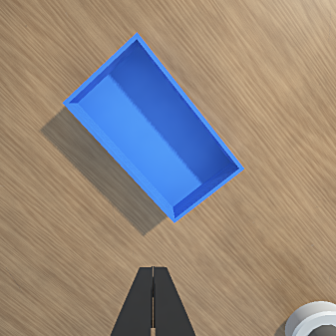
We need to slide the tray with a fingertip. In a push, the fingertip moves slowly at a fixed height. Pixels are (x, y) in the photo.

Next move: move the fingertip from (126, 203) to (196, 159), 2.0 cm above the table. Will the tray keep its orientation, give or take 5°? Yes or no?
No
